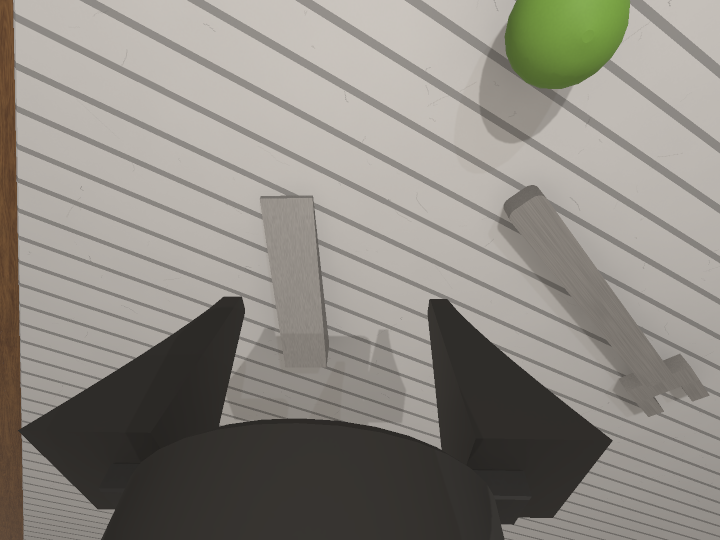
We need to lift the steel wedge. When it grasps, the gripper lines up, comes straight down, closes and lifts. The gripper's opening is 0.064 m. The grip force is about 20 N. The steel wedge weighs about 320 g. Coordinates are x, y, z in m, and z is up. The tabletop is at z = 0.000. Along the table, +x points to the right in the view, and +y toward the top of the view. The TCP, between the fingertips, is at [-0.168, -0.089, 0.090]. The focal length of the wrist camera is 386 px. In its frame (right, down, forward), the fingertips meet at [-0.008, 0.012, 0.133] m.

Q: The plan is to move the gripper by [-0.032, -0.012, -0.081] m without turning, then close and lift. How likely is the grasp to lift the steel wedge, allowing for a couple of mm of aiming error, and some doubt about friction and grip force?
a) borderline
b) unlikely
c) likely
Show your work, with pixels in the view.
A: Open fingertips: [226, 215] and [346, 216]
Their height above the table: 0.008 m
Way in: clear.
Between the pads: nothing. They close 0.004 m short of it.
Answer: b

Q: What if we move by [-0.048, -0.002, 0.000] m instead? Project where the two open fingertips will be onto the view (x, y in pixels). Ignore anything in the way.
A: [108, 305] and [289, 307]

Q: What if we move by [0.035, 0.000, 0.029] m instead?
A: [340, 372] and [564, 375]

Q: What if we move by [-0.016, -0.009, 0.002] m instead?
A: [203, 324] and [382, 326]

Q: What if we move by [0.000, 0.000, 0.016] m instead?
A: [230, 337] and [434, 340]
